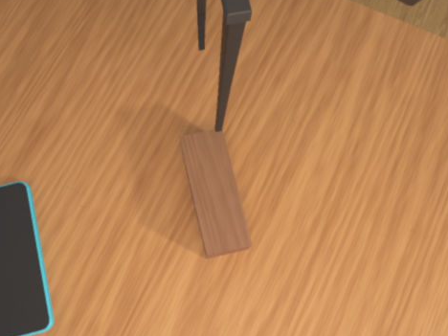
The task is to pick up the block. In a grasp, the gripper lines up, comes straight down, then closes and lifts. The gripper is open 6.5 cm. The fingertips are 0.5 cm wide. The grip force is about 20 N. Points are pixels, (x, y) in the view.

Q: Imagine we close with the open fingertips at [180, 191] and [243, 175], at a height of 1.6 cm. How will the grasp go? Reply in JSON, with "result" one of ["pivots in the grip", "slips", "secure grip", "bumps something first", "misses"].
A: {"result": "secure grip"}
